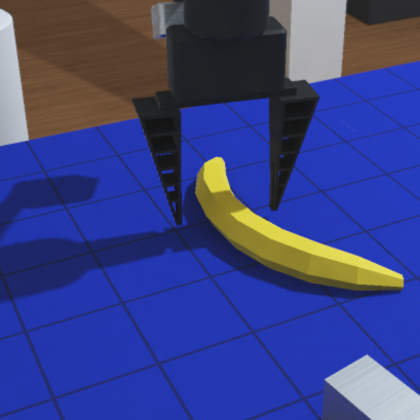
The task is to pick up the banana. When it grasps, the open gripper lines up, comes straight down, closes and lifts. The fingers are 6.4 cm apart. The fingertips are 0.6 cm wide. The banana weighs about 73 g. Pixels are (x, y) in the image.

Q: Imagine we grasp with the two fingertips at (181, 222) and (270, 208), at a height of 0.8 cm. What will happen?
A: It's held firmly, and lifts cleanly.
